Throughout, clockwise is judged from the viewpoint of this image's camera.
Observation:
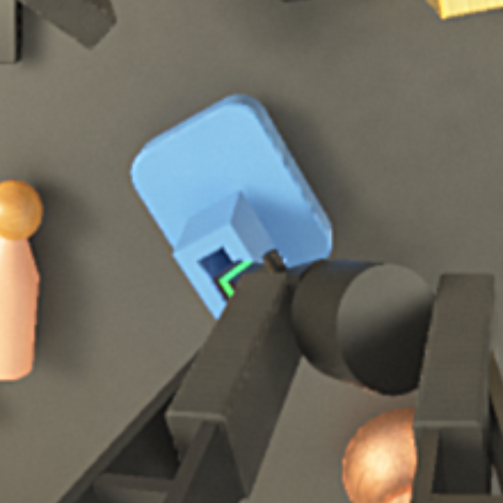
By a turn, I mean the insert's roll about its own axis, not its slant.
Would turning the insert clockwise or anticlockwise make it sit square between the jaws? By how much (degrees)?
clockwise, 32°
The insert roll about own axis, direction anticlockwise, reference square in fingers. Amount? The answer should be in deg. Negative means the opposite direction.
32
